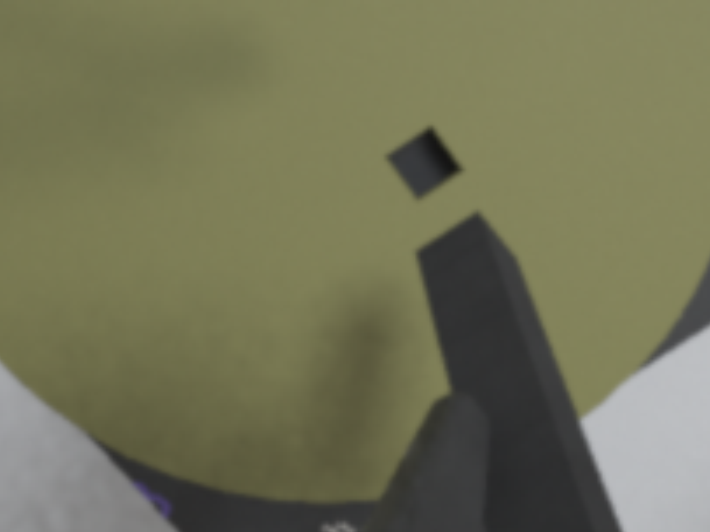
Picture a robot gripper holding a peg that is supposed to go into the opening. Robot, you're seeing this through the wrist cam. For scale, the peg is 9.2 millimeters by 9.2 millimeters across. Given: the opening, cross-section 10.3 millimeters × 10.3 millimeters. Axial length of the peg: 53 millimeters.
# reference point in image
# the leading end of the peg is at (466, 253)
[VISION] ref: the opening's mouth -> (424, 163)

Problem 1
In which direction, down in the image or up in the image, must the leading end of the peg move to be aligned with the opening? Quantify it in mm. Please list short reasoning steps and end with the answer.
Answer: Leading end at (466, 253), opening at (424, 163)
Gap along the axis ≈ 62.5 mm
Pushed straight in, it lands at (455, 130)
Its miss has a component of 32.1 px up in the image
Scale that way ≈ 5.42 px/mm
Offset = 32.1 / 5.42 = 5.9 mm
So: 5.9 mm down

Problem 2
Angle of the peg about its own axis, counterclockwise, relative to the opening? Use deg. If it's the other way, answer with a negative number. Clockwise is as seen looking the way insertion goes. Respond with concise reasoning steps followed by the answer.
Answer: Across its leading end, its midline runs from (435, 273) to (497, 232)
Matched to the opening, that would run from (435, 273) to (497, 232)
So it's rolled about 0°
So: 0

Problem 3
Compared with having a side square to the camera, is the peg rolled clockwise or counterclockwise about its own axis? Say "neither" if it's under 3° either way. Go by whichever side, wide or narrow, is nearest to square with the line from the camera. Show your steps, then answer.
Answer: Across its leading end, its midline runs from (435, 273) to (497, 232)
Square to the camera, that would run from (430, 265) to (501, 241)
So it's rolled about 18° counterclockwise
So: Counterclockwise

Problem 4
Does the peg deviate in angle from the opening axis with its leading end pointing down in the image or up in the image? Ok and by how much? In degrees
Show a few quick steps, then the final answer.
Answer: Leading end at (466, 253)
30 mm back along its center line: (520, 422)
If it were straight, that would be at (475, 361)
The difference has a component of 69.7 px down in the image
At about 9.19 px/mm, that's 69.7 / 9.19 = 7.6 mm
Its tail end leans asin(7.6 / 30) = 15° that way, so its leading end points up in the image
So: 15° up

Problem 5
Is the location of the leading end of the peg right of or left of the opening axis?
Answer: Right

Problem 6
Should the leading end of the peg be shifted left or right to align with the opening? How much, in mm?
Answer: 5.7 mm left

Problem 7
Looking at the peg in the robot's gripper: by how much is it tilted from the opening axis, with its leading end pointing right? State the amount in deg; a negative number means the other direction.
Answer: -8

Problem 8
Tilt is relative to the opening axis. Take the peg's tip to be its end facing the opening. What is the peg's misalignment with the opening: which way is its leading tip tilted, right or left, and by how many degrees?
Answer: Left, 8 degrees
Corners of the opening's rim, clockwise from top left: (383, 156), (431, 125), (464, 170), (417, 202)
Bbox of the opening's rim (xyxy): [383, 125, 464, 202]
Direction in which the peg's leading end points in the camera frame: [-0.26, -0.50, 0.83]
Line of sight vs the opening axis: 16°
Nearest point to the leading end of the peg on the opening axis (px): (421, 300)
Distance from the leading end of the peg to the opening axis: 8.2 mm
